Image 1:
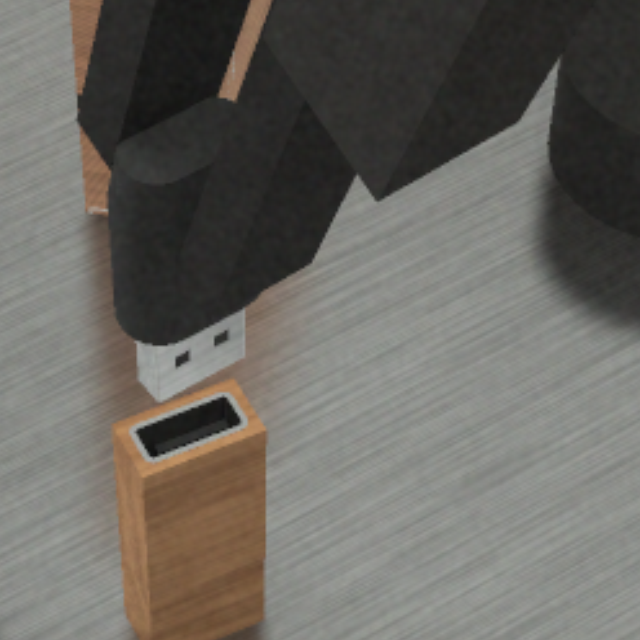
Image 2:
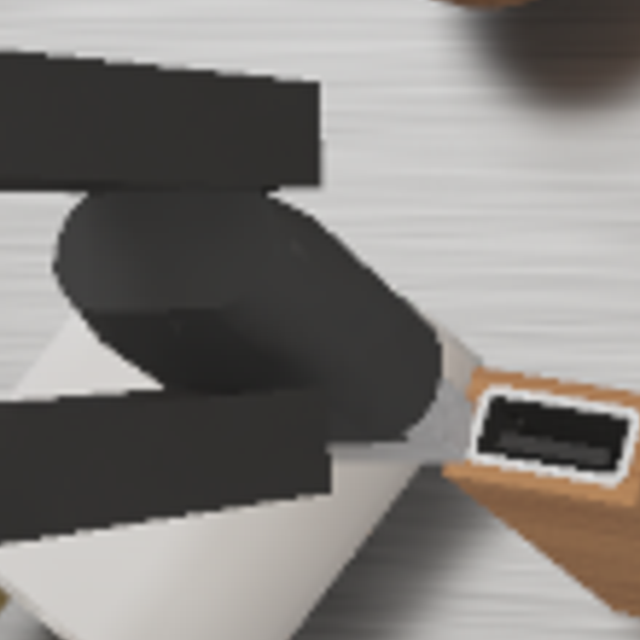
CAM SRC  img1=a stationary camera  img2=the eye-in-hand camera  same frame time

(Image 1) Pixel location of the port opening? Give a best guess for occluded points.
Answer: (188, 427)
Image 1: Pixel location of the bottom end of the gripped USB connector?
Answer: (191, 368)
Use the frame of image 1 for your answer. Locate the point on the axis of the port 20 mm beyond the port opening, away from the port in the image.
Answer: (185, 320)
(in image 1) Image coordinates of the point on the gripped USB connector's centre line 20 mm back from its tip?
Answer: (188, 249)
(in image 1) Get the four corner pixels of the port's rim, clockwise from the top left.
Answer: (134, 430), (225, 395), (243, 423), (151, 459)
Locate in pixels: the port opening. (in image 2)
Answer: (553, 435)
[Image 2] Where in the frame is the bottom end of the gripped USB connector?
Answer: (396, 433)
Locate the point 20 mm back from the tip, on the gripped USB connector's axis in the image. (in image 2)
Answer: (278, 337)
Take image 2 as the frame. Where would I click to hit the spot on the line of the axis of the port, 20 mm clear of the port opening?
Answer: (458, 348)
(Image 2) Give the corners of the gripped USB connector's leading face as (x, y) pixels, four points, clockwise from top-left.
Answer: (325, 404), (477, 403), (468, 463), (316, 462)
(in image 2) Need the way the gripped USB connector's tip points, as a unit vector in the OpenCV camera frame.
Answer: [0.26, 0.37, 0.89]
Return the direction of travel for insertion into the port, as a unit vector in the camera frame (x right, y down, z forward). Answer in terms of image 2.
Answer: [0.26, 0.37, 0.89]
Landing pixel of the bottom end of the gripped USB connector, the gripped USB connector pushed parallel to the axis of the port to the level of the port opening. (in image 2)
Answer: (498, 516)
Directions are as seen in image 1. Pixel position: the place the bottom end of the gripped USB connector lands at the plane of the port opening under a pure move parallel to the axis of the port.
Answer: (194, 476)
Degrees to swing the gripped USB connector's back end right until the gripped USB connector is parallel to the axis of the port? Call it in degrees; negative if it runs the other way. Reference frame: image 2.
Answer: 0
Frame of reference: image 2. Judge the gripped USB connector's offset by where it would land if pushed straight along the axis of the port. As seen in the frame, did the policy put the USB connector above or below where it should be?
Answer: Below
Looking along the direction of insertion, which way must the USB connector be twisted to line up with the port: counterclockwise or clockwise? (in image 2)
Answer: clockwise
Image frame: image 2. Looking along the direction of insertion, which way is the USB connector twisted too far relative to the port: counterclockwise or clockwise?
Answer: counterclockwise
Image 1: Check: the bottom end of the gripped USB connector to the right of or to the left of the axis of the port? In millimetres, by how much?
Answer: 0.5 mm right
